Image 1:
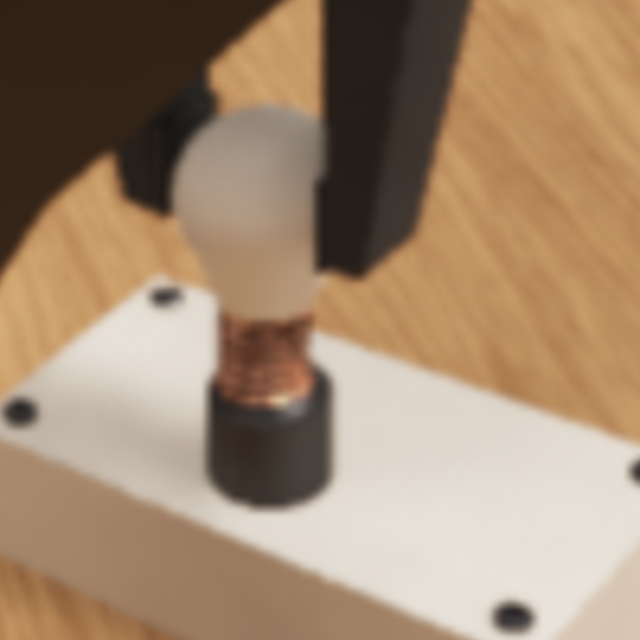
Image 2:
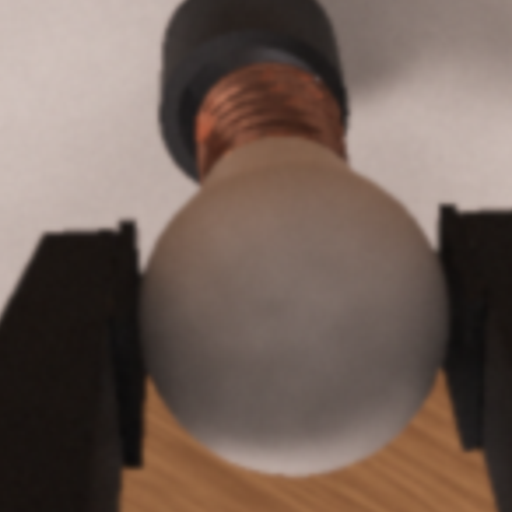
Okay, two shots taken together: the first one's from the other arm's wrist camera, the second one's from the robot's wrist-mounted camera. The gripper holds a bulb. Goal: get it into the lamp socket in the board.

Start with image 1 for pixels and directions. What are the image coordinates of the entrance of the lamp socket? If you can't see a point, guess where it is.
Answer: (269, 388)

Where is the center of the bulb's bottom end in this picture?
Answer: (262, 382)

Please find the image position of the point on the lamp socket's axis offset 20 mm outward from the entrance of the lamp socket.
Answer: (268, 270)

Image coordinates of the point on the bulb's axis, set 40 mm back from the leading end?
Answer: (266, 124)

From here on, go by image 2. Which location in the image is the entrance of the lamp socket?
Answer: (254, 117)

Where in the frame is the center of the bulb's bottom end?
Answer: (268, 120)

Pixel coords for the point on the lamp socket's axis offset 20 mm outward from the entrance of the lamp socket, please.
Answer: (262, 225)

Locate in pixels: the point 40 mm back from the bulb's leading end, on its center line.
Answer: (304, 405)

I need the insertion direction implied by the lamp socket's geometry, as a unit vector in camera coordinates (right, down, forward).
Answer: [-0.04, -0.44, 0.90]

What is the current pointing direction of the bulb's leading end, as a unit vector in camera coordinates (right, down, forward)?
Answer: [-0.06, -0.50, 0.86]

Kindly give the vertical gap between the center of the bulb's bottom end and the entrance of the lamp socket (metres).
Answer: 0.001 m

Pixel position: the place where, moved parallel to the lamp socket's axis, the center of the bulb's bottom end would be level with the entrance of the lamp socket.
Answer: (268, 117)

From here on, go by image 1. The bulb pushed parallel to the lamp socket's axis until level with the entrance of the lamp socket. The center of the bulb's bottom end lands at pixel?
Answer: (262, 385)

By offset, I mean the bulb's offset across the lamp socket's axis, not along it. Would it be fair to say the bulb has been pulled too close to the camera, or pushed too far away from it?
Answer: pushed

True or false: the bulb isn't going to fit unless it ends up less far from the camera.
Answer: True

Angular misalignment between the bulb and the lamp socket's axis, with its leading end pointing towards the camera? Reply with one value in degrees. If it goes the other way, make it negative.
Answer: 4.1

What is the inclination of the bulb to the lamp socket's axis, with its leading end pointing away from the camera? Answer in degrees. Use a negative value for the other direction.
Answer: -4.1

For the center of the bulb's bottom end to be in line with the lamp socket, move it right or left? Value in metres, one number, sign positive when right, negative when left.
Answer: 0.001

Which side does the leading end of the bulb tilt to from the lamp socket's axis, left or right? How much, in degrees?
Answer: left, 1.4°

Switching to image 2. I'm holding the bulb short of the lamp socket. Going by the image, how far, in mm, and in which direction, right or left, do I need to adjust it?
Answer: 1 mm, left

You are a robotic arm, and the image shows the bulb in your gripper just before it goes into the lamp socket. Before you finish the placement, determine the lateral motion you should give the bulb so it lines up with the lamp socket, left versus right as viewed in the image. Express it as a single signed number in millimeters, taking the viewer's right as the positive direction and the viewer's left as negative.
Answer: -1 mm
